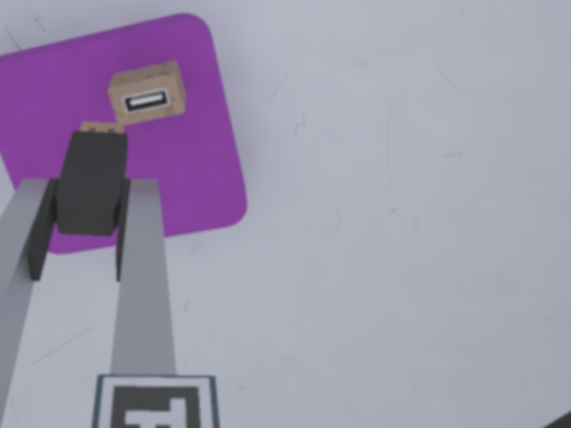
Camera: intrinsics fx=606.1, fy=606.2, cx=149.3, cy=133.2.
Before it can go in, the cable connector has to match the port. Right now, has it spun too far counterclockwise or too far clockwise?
clockwise
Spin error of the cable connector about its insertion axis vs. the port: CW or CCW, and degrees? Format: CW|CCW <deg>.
CW 17.6
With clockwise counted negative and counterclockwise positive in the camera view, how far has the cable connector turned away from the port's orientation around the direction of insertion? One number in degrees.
-17.6°
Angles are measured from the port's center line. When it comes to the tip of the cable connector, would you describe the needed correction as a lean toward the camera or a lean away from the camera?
Away
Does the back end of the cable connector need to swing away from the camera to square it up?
No
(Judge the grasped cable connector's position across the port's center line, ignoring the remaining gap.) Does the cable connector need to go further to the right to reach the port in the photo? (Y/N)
Y
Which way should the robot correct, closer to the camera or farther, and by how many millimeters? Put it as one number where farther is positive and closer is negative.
-7.2 mm
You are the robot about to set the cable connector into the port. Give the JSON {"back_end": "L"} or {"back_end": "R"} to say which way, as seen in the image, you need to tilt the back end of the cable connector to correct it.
{"back_end": "L"}
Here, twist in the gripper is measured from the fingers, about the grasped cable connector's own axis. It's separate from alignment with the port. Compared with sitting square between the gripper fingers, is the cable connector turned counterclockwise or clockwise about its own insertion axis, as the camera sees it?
Clockwise
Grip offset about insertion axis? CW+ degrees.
+3.4°
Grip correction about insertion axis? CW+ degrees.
-3.4°
